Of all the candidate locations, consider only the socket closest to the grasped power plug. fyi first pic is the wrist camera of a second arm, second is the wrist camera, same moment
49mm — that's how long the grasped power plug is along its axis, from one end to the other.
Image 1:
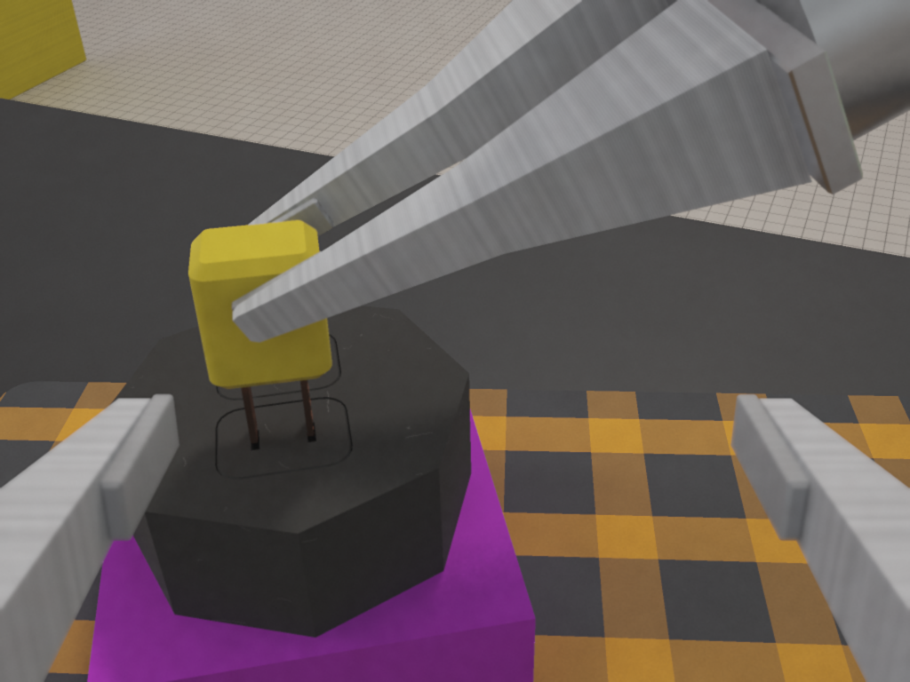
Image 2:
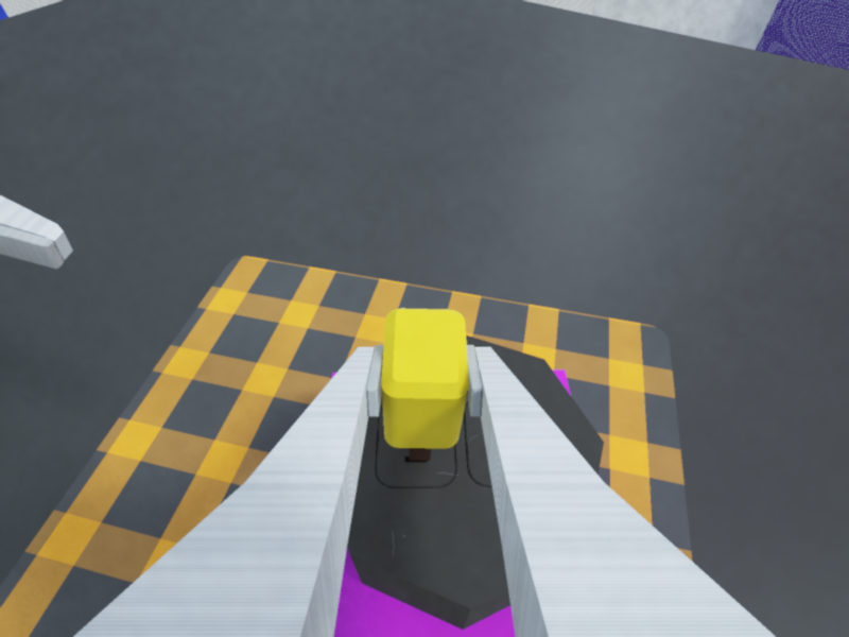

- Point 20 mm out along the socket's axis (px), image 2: (415, 407)
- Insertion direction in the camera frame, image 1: [0.03, 0.81, 0.59]
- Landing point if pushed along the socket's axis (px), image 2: (419, 439)
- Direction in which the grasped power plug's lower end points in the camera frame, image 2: [-0.04, 0.63, 0.77]
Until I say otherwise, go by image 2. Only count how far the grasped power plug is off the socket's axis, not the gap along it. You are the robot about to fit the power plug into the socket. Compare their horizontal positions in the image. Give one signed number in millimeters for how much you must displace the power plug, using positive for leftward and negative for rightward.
+1.1 mm
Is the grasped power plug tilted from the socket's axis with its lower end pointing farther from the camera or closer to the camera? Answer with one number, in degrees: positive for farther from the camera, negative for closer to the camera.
+1
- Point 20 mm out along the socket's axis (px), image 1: (271, 366)
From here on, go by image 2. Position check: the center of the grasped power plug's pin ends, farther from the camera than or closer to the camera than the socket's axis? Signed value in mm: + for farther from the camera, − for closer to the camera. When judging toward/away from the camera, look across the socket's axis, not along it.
+0.1
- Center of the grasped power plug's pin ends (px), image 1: (282, 431)
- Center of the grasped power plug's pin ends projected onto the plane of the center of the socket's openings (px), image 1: (282, 433)
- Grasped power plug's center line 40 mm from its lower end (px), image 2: (424, 366)
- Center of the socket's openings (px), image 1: (283, 436)
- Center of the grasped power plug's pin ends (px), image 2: (419, 439)
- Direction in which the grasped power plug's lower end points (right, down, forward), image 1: [0.02, 0.83, 0.56]
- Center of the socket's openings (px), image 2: (415, 439)
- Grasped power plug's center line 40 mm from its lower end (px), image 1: (259, 280)
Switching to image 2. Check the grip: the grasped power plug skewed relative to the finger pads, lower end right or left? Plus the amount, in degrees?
Left, 2 deg
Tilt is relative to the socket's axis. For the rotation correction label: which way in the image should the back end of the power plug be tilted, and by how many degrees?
Left, 2°
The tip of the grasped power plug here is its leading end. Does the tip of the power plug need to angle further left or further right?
Further right
